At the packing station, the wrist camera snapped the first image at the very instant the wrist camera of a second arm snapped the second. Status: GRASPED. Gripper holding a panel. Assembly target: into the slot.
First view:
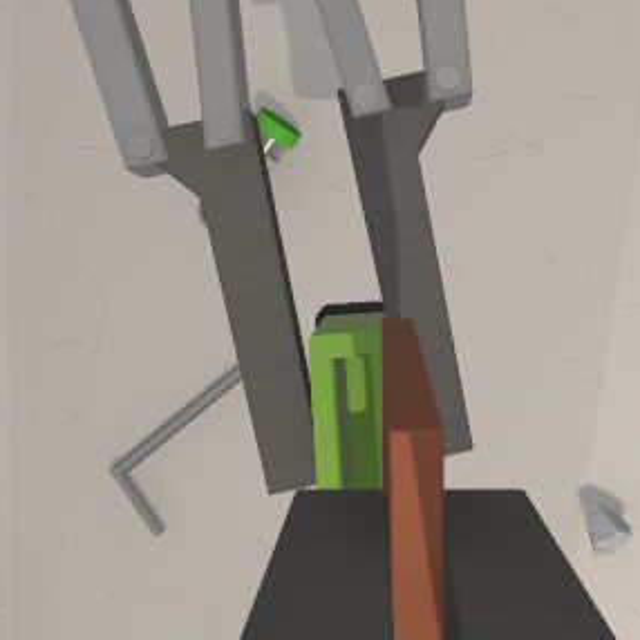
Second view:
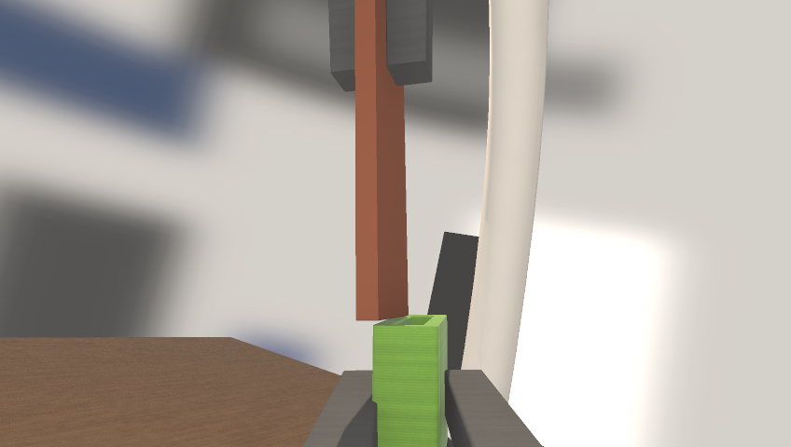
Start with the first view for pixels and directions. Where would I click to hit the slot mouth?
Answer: (359, 467)

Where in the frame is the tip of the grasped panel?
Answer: (397, 423)

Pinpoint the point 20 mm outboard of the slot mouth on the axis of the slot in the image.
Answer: (354, 499)

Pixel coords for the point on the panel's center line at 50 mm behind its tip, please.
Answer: (407, 515)

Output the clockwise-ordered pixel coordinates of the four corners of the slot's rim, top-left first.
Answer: (333, 358), (370, 356), (386, 578), (347, 580)

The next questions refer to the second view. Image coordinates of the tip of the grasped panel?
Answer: (385, 318)

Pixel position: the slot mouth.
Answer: (415, 319)

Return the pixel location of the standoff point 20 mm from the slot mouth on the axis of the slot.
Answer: (415, 240)

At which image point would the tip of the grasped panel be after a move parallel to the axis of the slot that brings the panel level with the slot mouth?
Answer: (385, 320)

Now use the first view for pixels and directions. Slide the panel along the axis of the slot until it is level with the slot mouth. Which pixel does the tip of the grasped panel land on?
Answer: (397, 423)

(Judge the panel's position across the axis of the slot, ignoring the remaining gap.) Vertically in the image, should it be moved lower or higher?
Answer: Lower

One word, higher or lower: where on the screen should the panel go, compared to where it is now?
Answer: lower

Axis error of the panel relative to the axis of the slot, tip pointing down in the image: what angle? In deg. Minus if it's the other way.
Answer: -1

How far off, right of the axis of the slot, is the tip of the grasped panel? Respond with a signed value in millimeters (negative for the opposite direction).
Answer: 6

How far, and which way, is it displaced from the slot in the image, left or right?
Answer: 6 mm right

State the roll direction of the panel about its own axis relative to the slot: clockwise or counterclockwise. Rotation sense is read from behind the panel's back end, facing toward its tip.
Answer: Clockwise

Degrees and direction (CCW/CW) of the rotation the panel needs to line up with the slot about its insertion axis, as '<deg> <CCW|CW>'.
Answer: 4 CCW
